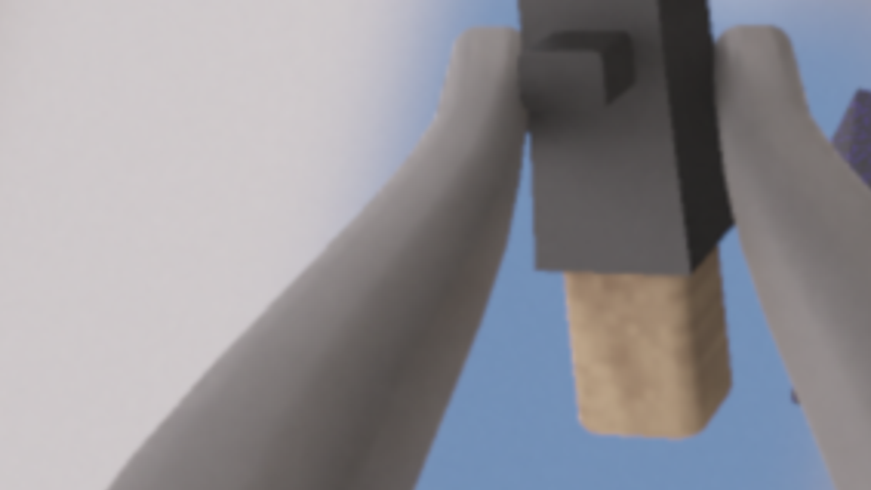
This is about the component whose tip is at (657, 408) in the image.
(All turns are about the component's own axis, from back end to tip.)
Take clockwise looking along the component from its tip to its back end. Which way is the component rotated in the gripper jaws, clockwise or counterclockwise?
counterclockwise
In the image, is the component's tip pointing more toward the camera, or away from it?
away
